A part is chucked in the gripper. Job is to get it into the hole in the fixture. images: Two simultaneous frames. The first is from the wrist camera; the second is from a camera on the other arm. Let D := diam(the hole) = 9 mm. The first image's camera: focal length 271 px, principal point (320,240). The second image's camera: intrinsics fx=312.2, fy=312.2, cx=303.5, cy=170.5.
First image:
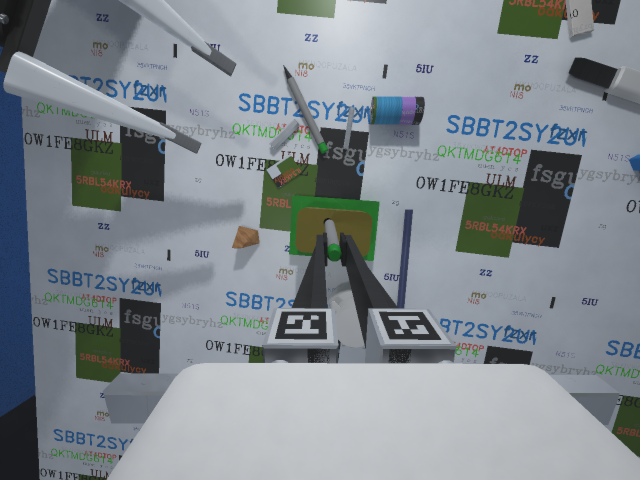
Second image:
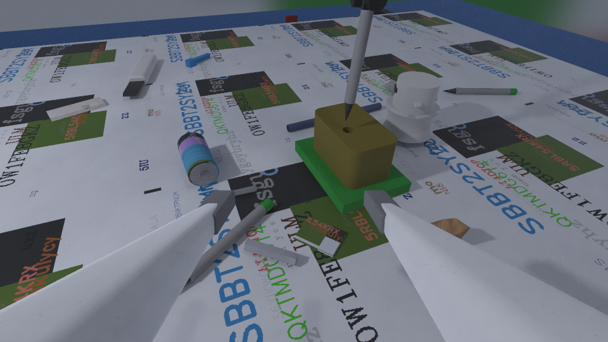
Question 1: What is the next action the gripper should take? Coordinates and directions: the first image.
Swing the part's back end 2.9° left and 7.6° up in the image, pivoting on its leading end. Shift the part 1 mm left and 3 mm down in the image. Then guide it straight in.
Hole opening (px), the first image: (328,222)
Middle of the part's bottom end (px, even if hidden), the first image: (328,220)
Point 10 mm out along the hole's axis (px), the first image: (327,223)
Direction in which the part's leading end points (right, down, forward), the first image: [0.00, -0.27, 0.96]
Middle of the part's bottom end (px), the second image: (345,120)
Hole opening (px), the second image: (347,129)
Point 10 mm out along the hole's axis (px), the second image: (349,119)
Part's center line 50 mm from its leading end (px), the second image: (358,56)
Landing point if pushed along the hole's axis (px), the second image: (344,130)
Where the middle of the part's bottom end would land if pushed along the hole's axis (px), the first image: (329,219)
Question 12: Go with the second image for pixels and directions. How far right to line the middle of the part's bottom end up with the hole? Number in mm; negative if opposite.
3
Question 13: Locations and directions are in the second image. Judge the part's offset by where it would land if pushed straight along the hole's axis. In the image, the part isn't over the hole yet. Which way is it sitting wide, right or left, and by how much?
Left, 3 mm
